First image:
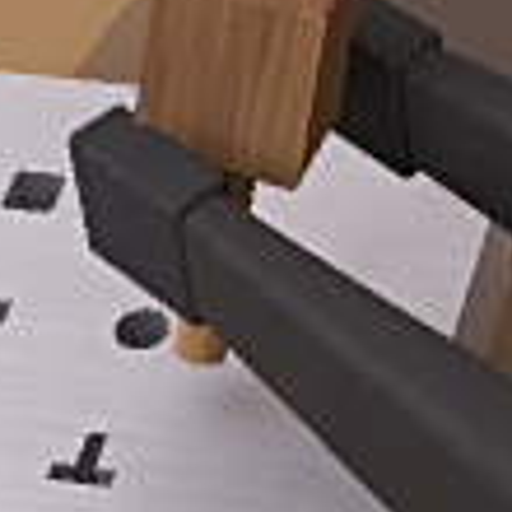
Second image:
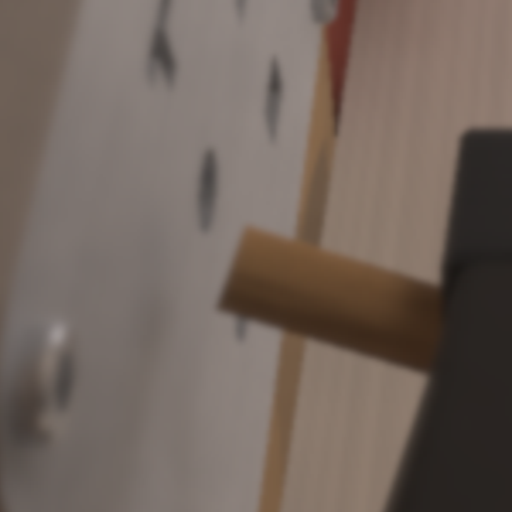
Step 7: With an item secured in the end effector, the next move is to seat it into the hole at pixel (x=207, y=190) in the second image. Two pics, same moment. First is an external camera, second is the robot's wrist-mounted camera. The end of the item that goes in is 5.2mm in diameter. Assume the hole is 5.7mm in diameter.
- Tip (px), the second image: (231, 266)
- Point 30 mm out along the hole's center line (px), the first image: (99, 99)
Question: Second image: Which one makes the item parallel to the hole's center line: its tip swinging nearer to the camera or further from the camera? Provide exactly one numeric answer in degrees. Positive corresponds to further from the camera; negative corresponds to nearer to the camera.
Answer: 10.1
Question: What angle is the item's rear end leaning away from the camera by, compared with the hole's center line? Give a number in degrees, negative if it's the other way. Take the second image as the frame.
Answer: 10.1
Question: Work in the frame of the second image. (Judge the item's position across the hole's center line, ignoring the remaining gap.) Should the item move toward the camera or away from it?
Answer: away
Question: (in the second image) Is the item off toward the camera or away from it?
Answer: toward
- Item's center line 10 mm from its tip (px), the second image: (382, 314)
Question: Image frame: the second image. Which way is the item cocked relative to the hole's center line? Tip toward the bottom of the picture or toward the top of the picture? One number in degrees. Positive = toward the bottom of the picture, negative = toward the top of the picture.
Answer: -16.8
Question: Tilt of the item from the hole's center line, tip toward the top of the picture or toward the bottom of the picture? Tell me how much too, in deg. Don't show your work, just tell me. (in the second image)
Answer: 16.8° up
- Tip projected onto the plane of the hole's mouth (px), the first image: (204, 376)
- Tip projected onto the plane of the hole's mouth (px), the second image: (174, 267)
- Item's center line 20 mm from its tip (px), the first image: (229, 170)
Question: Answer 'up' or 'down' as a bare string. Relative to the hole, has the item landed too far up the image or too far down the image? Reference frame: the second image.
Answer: down
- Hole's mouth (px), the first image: (142, 328)
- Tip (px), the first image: (200, 351)
